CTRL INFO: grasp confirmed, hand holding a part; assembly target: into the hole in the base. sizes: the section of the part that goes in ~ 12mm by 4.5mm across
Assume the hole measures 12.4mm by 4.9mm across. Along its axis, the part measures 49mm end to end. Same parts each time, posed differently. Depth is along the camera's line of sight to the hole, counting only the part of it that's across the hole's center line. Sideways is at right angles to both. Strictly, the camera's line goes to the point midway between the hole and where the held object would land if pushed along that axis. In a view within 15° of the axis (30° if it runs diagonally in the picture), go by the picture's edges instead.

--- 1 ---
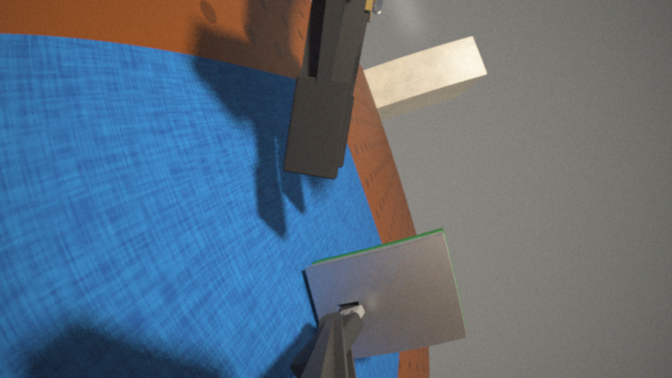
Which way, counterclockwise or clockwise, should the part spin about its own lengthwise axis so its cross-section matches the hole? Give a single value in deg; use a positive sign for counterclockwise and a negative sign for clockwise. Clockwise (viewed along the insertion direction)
-10
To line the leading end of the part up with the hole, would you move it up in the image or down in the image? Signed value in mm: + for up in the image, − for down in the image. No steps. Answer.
0.9
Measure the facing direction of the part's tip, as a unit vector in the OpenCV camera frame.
[0.37, -0.12, 0.92]
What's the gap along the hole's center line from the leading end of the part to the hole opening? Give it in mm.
3.1 mm

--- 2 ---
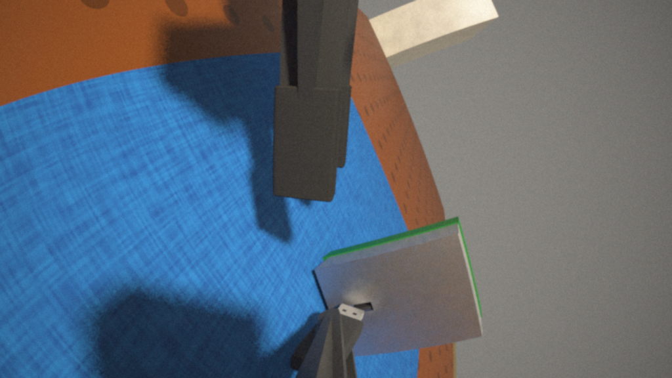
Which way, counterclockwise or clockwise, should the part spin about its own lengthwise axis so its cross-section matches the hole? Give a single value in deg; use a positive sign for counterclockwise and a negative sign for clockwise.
30
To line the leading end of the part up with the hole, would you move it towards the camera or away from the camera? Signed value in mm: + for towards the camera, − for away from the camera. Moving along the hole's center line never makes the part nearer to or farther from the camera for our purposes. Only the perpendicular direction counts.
2.7
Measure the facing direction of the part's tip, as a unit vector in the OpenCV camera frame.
[0.36, -0.11, 0.93]
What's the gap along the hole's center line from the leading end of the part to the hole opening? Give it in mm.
2.0 mm

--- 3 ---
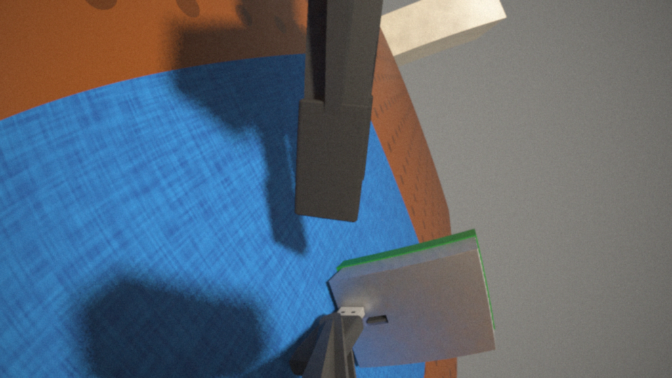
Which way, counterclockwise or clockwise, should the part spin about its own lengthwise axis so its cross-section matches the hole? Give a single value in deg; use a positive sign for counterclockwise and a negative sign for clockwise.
7
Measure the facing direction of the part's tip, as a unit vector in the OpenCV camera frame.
[0.37, -0.12, 0.92]
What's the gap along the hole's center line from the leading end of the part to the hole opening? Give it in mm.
0.7 mm

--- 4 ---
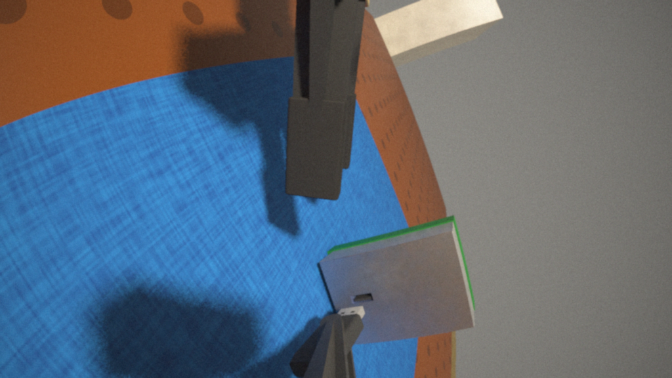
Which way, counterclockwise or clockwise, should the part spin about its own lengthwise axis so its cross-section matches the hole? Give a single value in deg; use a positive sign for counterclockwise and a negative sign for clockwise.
0
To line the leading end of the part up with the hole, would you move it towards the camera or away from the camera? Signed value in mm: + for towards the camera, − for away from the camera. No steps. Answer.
0.0
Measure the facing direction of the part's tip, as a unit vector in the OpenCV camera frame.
[0.37, -0.12, 0.92]
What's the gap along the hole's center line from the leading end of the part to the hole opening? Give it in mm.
14.8 mm
